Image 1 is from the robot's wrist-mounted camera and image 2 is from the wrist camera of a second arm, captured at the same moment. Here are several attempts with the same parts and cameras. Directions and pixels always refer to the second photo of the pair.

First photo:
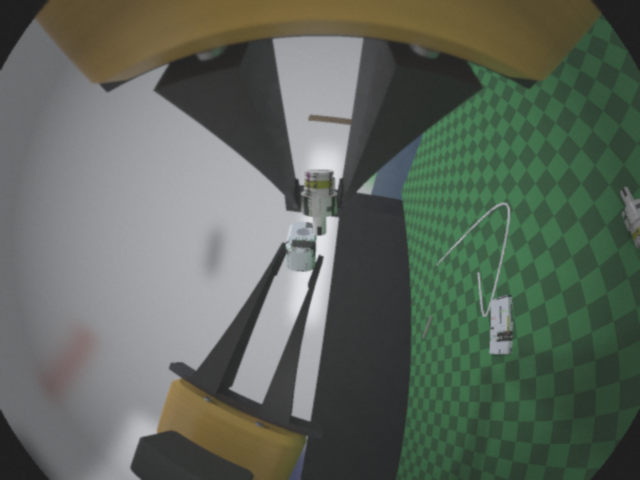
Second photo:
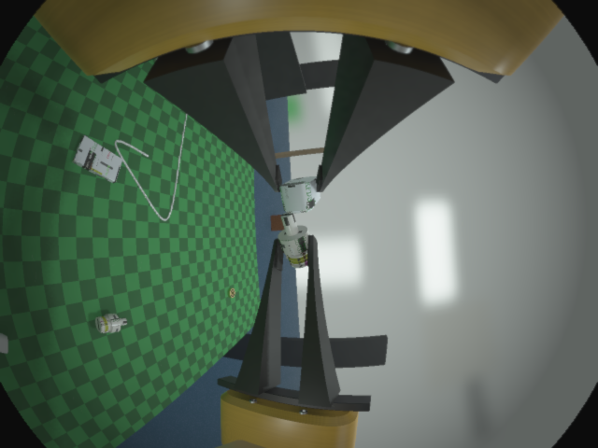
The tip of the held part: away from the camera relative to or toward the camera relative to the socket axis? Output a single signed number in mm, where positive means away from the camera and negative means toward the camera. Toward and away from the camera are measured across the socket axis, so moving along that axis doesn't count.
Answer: -3.4
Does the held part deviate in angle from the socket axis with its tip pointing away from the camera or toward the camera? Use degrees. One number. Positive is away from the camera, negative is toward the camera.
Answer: -7
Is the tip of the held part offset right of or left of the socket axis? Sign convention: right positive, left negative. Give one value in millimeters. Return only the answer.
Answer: -12.7

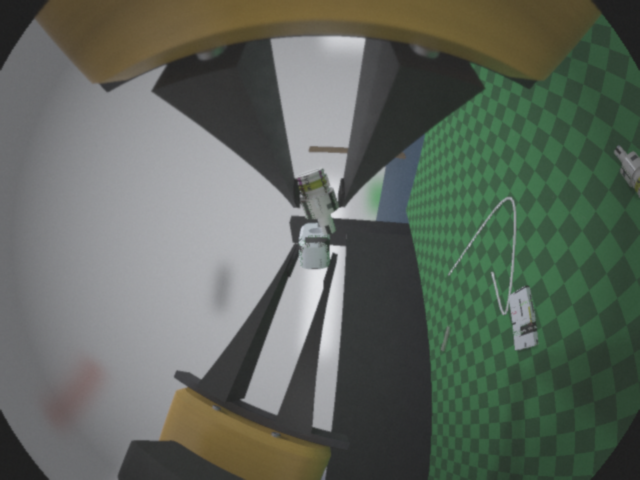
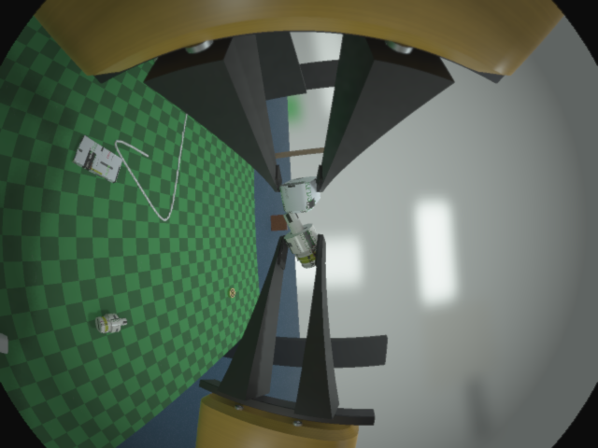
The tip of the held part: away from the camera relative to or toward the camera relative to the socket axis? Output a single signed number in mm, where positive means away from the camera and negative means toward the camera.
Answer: -4.1
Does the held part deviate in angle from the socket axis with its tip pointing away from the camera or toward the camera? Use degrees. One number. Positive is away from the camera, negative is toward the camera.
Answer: 6
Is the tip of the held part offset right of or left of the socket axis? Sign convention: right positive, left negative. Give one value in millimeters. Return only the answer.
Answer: -11.0

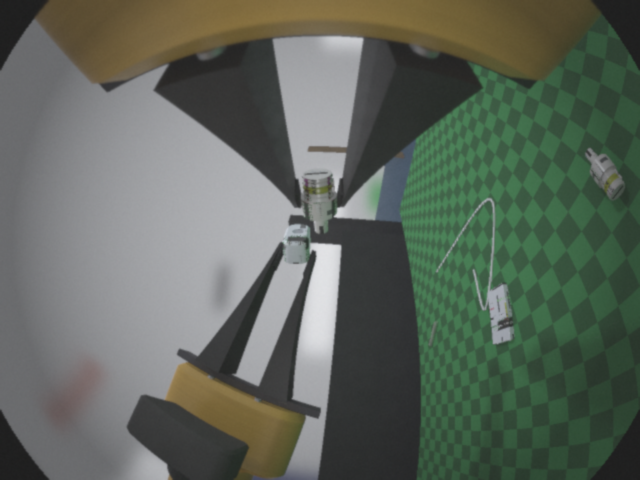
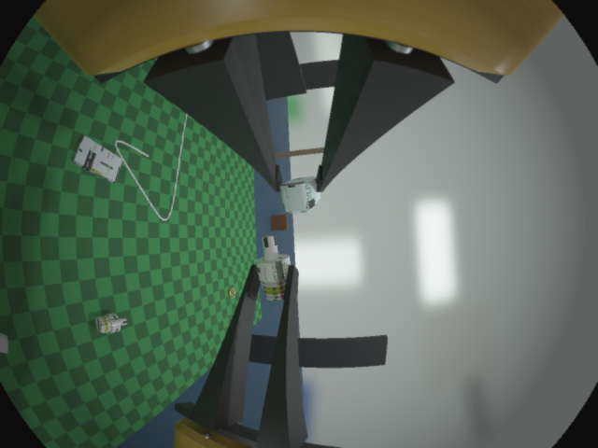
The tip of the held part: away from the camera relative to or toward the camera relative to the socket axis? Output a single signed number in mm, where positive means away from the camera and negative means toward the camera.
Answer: -17.9
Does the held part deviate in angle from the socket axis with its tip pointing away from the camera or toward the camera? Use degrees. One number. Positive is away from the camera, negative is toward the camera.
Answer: 14
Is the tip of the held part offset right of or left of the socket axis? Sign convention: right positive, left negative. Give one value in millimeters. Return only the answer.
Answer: -27.6

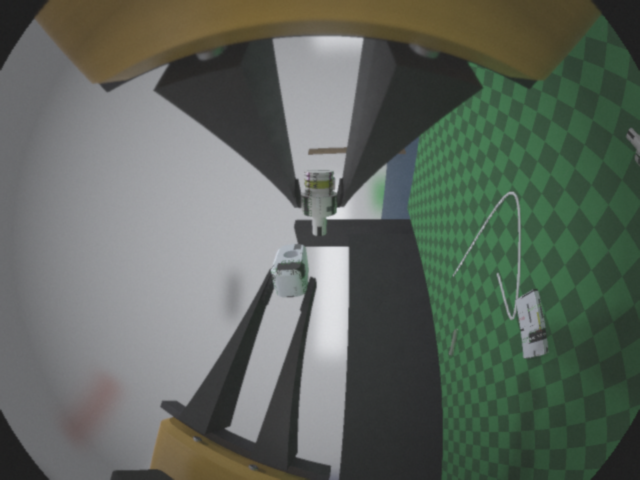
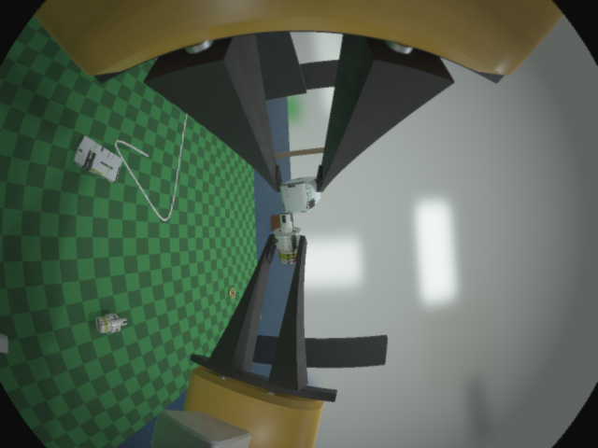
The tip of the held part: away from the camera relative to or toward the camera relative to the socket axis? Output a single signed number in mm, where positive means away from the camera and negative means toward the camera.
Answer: 16.9
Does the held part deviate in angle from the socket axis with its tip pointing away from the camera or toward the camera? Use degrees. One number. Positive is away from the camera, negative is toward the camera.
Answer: -1
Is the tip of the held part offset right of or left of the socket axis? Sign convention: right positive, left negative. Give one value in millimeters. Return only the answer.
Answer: -14.7

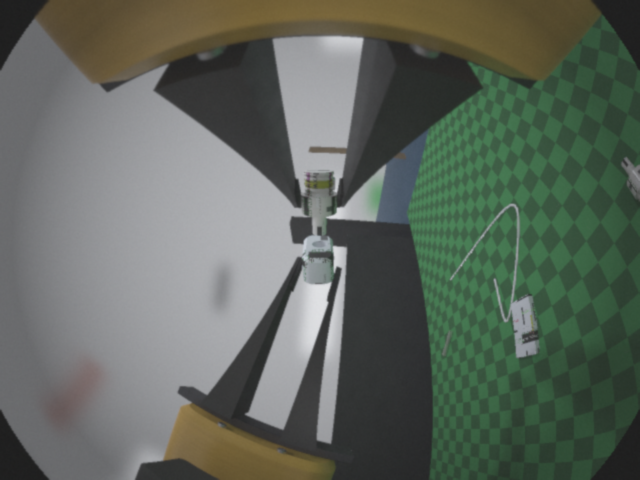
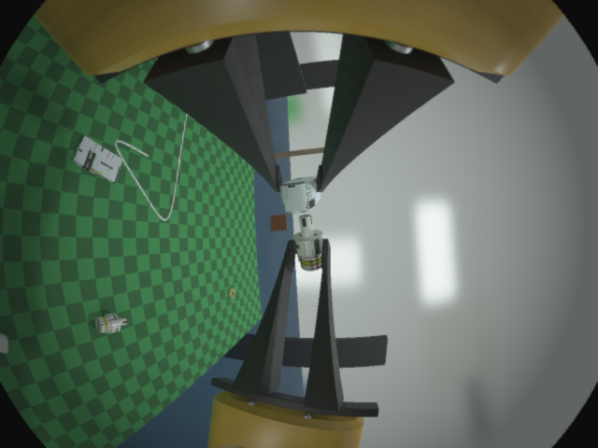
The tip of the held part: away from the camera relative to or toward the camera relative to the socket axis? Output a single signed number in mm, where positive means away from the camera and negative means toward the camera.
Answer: 0.0
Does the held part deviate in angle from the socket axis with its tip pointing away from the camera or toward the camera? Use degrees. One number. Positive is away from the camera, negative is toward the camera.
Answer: 0
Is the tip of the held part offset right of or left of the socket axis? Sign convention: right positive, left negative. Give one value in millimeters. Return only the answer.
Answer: 0.0
